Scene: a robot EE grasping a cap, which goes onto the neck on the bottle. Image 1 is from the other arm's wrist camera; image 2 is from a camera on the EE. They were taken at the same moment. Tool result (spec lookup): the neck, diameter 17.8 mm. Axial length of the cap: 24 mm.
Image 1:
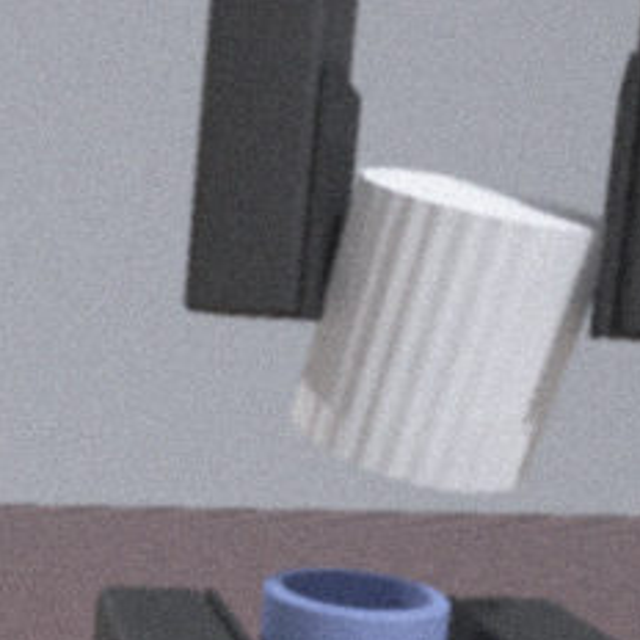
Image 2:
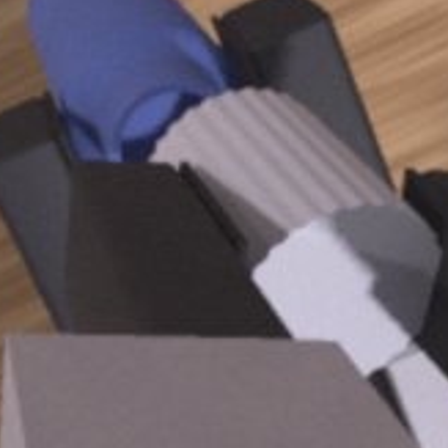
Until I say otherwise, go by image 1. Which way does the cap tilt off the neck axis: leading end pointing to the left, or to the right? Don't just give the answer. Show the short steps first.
Leading end at x=406, y=442
20 mm back along its center line: x=470, y=243
If it were straight, that would be at x=427, y=235
The difference has a component of 43.2 px to the right
At about 11.39 px/mm, that's 43.2 / 11.39 = 3.8 mm
Its back end leans asin(3.8 / 20) = 11° that way, so its leading end points to the left
Final answer: Left
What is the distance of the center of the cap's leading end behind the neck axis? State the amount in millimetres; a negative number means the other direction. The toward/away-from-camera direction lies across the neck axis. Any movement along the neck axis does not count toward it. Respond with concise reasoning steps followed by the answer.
Image 1: leading end at x=406, y=442, neck at x=355, y=589
Image 2: leading end at x=233, y=174, neck at x=176, y=145
Let g be the gap along the axis, d the offset away from image 1's camera, and s the offset to the right in image 1
s ≈ 3.4 mm
In image 1 it looks 15.0 mm out along the axis: 0.97 g + 0.25 d = 15.0
In image 2 it looks 6.1 mm out along the axis: 0.41 g - 0.8 d + 0.43 s = 6.1
Solving: g = 15.0 mm, d = 1.9 mm
Final answer: 1.9
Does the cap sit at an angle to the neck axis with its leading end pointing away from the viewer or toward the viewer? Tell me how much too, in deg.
11 degrees away
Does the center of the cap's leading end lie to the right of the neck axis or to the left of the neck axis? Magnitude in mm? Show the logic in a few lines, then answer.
Leading end at x=406, y=442, neck at x=355, y=589
Gap along the axis ≈ 15.0 mm
Pushed straight on, it lands at x=391, y=589
Its miss has a component of 35.7 px to the right
Scale that way ≈ 10.53 px/mm
Offset = 35.7 / 10.53 = 3.4 mm
Final answer: 3.4 mm right
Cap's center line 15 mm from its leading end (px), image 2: x=295, y=248
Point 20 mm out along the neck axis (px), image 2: x=214, y=208
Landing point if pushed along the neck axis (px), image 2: x=202, y=130
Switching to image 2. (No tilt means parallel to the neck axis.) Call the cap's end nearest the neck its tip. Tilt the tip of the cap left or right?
Right
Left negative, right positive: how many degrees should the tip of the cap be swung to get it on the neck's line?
12°
